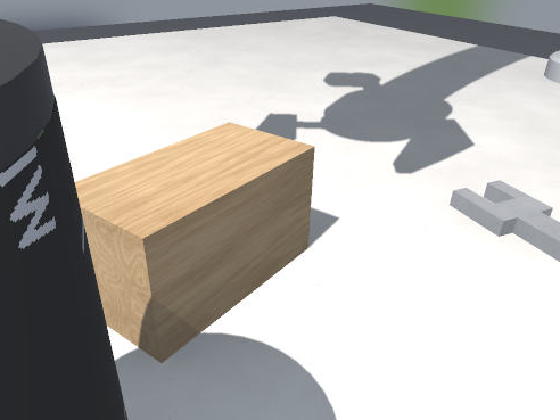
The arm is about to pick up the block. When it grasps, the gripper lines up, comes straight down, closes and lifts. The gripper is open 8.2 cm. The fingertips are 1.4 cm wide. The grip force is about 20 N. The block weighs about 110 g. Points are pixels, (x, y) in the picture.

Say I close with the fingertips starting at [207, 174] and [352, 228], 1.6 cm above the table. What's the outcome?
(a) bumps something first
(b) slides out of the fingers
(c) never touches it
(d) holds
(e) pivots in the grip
d
